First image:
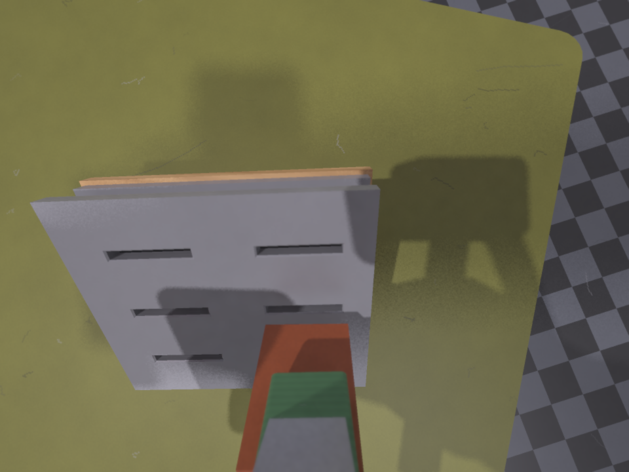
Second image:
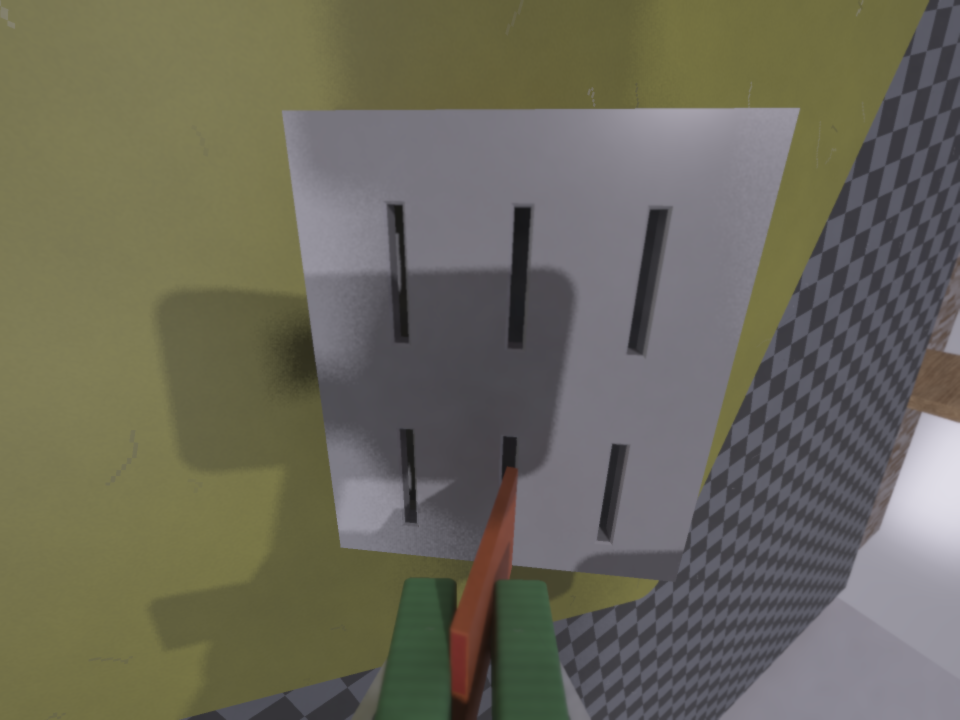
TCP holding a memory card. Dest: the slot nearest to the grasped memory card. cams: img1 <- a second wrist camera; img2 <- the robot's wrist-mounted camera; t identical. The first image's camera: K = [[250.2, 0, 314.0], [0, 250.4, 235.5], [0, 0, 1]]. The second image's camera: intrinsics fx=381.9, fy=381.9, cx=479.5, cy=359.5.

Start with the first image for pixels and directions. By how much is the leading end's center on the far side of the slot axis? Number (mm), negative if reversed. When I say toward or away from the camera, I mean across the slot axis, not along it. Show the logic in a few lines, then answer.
The first image: leading end at (306, 325), slot at (304, 309)
The second image: leading end at (509, 519), slot at (507, 488)
Let g be the gap along the axis, d the offset away from the first image's camera, and s the offset to the right in the first image
s ≈ 1.1 mm
In the first image it looks 4.5 mm out along the axis: 0.68 g + 0.74 d - 0.01 s = 4.5
In the second image it looks 0.8 mm across the axis (right is positive): -0.99 d - 0.1 s = 0.8
Solving: g = 7.6 mm, d = -0.9 mm
Final answer: -0.9

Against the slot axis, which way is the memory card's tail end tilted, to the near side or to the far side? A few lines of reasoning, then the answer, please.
If it were straight, the memory card would be seen about 46° from end-on
It's seen about 55° from end-on
Its tail end leans 55 - 46 = 9° to the far side, so its leading end points to the near side
Final answer: Far side

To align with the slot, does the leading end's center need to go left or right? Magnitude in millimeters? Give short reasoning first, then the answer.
Leading end at (306, 325), slot at (304, 309)
Gap along the axis ≈ 7.7 mm
Pushed straight in, it lands at (307, 307)
Its miss has a component of 3.5 px right
Scale that way ≈ 3.12 px/mm
Offset = 3.5 / 3.12 = 1.1 mm
Final answer: Left, 1.1 mm
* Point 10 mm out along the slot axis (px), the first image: (302, 334)
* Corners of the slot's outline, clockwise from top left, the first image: (265, 307), (342, 305), (342, 312), (266, 313)
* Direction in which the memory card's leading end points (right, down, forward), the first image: [0.02, -0.58, 0.82]
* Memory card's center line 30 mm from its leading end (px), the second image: (463, 685)
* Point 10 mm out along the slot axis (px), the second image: (505, 522)
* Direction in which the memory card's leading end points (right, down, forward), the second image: [0.26, -0.31, 0.91]
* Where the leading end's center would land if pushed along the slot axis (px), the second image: (510, 493)
